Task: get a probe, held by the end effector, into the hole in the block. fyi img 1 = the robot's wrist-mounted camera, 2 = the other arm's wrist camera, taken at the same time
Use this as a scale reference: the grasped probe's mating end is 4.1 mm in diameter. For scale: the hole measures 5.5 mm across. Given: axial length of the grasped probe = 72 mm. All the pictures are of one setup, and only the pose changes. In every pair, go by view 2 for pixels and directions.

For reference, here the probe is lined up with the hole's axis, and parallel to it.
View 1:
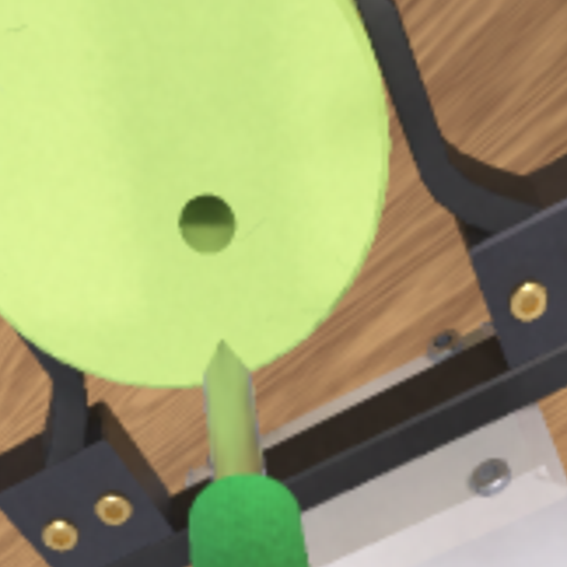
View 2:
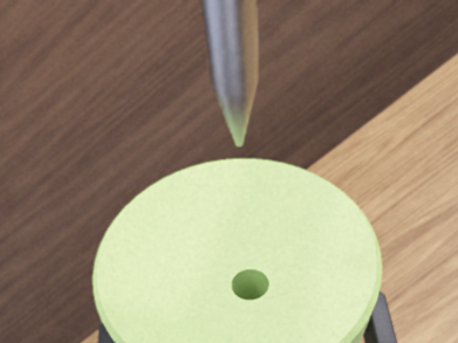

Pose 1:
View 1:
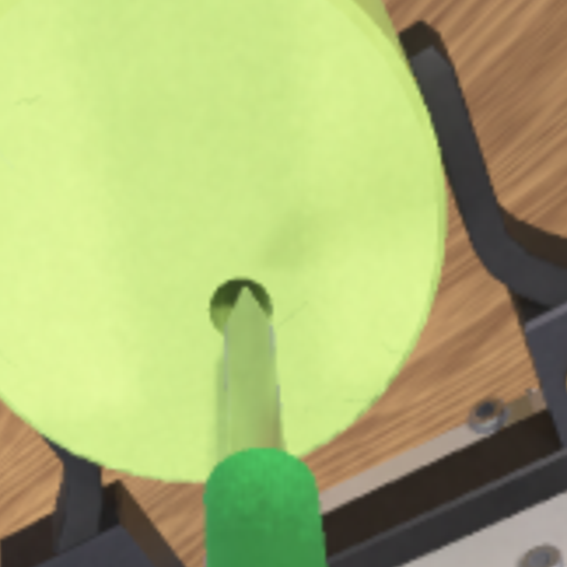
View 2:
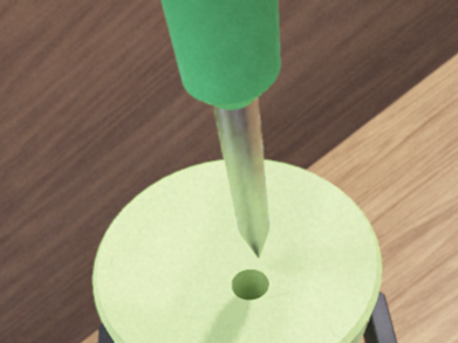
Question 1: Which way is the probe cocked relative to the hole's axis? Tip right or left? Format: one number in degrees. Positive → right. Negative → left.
+4
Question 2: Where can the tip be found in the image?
(258, 256)
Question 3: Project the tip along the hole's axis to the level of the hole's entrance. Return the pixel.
(258, 268)
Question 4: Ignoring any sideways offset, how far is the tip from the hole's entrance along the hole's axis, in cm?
0.28 cm
